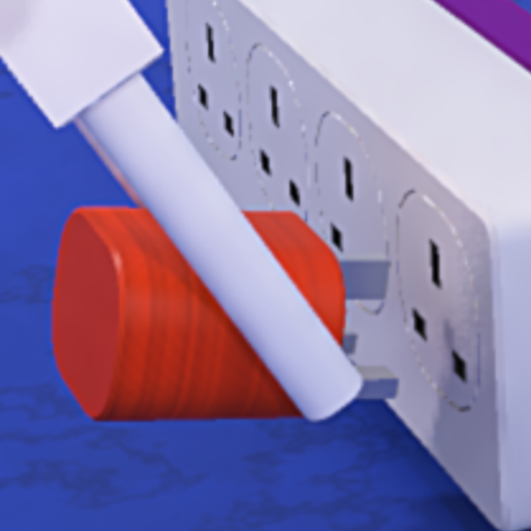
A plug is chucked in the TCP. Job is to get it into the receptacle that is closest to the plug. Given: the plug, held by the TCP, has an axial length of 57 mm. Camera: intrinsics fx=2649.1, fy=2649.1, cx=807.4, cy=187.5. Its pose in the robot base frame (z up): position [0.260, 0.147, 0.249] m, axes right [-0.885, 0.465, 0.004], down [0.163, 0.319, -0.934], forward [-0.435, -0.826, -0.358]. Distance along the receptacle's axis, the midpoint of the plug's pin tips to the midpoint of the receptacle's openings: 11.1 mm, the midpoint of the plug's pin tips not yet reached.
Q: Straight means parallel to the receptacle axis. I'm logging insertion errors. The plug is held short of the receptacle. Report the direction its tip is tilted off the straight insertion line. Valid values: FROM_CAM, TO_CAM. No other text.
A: FROM_CAM

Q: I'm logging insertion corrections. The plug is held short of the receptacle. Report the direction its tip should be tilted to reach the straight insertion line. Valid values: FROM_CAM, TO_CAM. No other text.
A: TO_CAM

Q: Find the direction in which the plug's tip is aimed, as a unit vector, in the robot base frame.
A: [-0.98, -0.03, -0.21]

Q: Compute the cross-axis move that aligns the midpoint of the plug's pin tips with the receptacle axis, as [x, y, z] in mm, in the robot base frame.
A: [0.0, 1.3, 1.1]

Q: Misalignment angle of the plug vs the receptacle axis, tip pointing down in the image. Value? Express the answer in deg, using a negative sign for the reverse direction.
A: 10.2

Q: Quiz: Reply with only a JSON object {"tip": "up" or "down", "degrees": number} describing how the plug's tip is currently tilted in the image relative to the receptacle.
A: {"tip": "down", "degrees": 10.2}

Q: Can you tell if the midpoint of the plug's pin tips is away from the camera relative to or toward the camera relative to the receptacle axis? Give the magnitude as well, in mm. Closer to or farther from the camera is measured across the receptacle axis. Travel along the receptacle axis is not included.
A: away, 1.6 mm

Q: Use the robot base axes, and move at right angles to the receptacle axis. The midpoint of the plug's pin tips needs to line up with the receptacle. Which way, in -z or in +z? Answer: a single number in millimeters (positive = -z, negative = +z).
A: -1.1

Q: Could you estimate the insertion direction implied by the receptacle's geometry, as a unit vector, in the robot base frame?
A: [-1.00, 0.00, 0.00]
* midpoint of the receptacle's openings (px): (437, 300)
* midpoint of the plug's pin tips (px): (379, 313)
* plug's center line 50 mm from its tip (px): (120, 313)
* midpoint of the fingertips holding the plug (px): (287, 343)
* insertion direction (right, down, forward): [0.89, -0.16, 0.44]
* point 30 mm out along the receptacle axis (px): (285, 329)
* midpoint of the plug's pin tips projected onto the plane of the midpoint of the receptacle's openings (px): (435, 303)
